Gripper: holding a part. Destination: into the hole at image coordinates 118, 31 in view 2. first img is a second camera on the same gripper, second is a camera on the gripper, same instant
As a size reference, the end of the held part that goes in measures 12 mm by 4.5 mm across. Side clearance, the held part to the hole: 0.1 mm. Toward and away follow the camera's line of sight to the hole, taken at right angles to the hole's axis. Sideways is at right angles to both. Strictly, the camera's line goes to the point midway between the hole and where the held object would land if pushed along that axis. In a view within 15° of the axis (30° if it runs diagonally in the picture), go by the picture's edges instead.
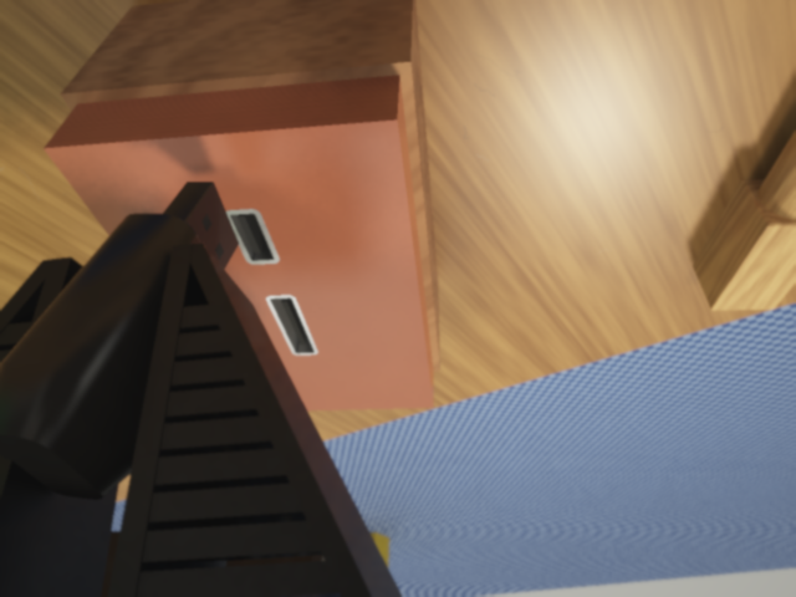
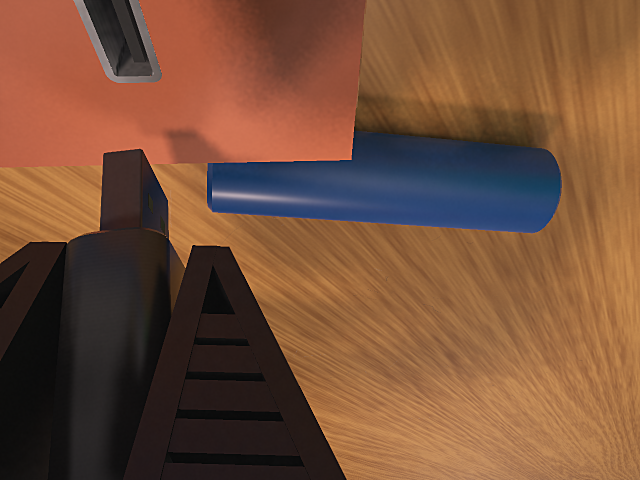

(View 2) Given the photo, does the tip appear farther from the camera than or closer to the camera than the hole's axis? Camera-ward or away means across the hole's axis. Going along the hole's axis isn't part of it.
Farther
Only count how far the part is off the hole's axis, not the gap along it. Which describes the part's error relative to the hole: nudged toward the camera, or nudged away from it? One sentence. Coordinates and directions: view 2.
It's nudged away from the camera.
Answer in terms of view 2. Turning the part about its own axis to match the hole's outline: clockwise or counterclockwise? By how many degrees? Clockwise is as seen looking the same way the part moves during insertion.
0°
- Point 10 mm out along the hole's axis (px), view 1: [241, 278]
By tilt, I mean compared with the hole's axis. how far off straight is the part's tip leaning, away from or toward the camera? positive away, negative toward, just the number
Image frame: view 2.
-2°
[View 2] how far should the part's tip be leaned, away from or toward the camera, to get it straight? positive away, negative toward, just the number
+2°
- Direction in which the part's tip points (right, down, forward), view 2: [-0.15, -0.89, 0.44]
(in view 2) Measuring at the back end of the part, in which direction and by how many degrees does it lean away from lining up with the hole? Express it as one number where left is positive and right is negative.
-9°
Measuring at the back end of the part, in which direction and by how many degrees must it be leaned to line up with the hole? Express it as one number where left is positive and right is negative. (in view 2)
+9°
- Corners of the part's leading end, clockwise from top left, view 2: [102, 151], [142, 146], [168, 200], [135, 204]
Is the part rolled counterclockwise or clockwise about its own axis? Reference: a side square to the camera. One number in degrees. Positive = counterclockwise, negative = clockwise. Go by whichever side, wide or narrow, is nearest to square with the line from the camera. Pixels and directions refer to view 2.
17
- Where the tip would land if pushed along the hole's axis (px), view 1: [228, 176]
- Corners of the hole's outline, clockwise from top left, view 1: [229, 214], [254, 213], [275, 259], [251, 261]
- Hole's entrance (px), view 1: [253, 238]
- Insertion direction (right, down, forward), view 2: [-0.03, -0.85, 0.53]
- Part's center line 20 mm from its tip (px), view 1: [153, 306]
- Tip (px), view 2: [138, 178]
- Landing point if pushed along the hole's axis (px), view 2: [148, 125]
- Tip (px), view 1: [214, 213]
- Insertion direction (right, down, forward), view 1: [0.03, -0.78, 0.63]
